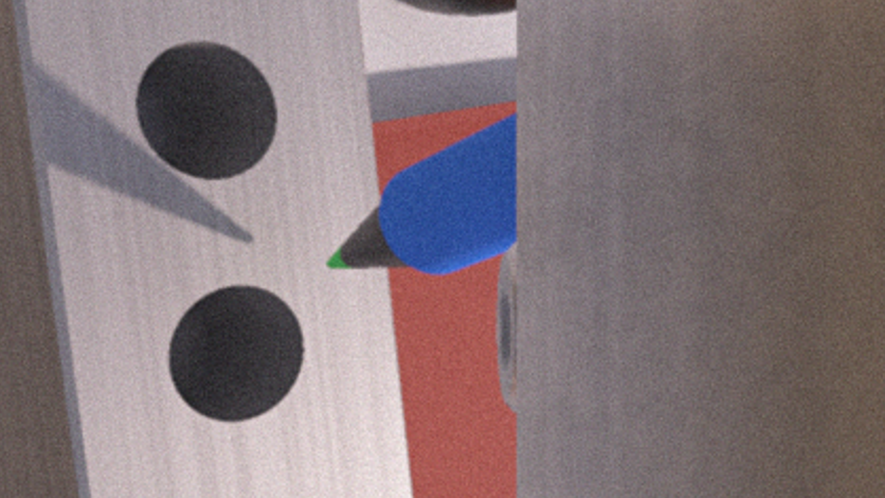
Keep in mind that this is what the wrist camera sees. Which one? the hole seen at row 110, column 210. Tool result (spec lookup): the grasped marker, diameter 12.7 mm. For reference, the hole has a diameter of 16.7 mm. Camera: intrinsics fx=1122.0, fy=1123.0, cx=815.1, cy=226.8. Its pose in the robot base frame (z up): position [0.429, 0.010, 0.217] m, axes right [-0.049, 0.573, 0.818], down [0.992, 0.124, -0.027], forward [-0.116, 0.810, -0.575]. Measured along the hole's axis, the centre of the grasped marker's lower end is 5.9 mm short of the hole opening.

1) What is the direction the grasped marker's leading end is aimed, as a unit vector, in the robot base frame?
[0.20, 0.10, -0.98]
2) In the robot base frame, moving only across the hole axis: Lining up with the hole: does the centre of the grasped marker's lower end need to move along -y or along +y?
-y
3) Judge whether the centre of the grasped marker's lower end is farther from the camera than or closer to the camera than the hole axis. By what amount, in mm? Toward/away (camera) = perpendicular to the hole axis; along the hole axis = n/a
9.6 mm farther
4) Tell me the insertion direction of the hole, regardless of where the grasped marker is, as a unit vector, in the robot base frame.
[0.00, 0.00, -1.00]
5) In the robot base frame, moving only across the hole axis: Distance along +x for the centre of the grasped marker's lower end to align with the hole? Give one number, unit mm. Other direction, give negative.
-17.1
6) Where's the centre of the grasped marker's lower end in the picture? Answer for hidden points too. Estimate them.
(331, 263)
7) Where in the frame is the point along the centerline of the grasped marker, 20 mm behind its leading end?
(416, 226)
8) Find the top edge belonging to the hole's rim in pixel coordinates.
(201, 40)
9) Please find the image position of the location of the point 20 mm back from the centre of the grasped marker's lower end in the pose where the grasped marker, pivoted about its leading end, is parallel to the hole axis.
(430, 262)
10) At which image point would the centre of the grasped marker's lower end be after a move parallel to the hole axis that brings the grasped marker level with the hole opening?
(305, 264)
